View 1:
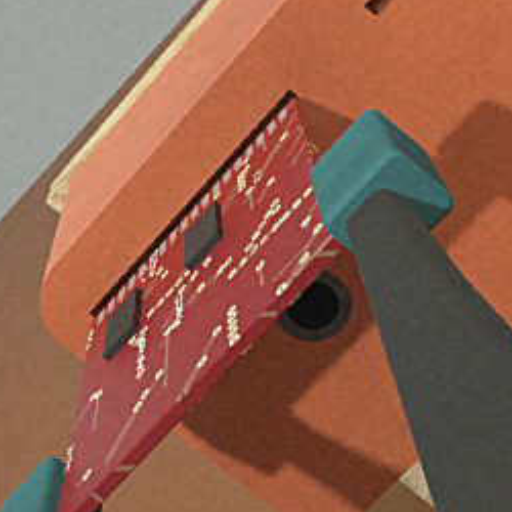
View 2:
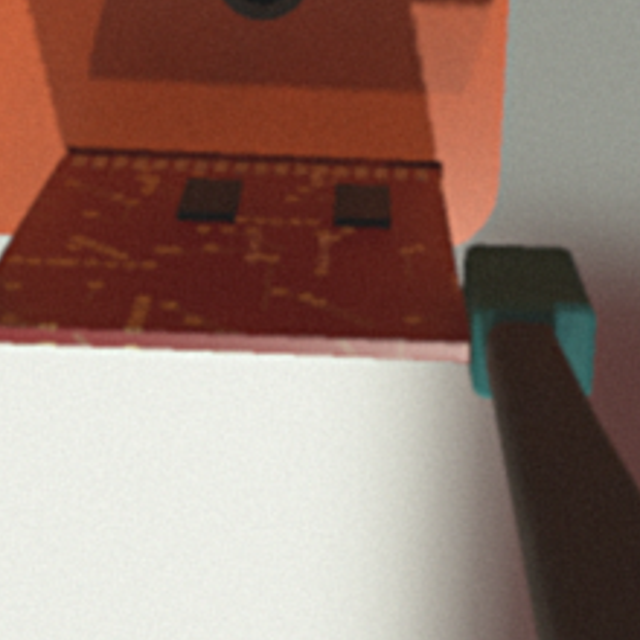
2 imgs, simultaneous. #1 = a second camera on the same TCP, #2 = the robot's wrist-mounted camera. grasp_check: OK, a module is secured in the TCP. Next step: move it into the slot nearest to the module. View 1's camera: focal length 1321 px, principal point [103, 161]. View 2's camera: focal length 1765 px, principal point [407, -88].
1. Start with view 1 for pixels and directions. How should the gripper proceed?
It's lined up and straight, so slide it straight in.
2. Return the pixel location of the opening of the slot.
[192, 209]
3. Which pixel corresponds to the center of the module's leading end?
[194, 216]
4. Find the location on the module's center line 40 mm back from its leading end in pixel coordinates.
[195, 354]
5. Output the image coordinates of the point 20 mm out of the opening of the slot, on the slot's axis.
[193, 268]
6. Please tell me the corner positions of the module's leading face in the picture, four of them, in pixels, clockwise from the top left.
[292, 97], [302, 106], [102, 328], [92, 320]
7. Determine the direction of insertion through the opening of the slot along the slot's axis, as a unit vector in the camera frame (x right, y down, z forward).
[0.06, -0.29, 0.96]
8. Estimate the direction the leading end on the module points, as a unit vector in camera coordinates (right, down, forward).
[0.06, -0.28, 0.96]
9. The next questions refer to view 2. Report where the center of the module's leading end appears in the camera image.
[251, 169]
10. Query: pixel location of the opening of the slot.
[255, 164]
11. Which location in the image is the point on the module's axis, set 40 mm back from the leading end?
[222, 306]
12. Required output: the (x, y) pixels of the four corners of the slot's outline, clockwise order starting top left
[65, 145], [443, 160], [442, 182], [64, 167]
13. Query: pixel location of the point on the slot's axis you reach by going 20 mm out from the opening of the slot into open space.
[242, 220]
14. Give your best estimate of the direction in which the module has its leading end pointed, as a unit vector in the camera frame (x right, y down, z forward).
[-0.03, -0.12, 0.99]
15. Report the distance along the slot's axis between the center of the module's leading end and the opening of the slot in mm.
2.7 mm
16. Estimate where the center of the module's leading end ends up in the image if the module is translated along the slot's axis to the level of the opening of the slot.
[253, 163]
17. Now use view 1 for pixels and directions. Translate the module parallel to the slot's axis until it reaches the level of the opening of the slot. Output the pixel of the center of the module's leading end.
[194, 209]
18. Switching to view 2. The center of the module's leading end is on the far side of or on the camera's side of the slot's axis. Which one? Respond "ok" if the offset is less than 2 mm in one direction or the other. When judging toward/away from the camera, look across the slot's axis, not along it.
ok
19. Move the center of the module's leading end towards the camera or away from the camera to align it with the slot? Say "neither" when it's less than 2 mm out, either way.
neither
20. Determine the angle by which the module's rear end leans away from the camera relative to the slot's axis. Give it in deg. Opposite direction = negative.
0
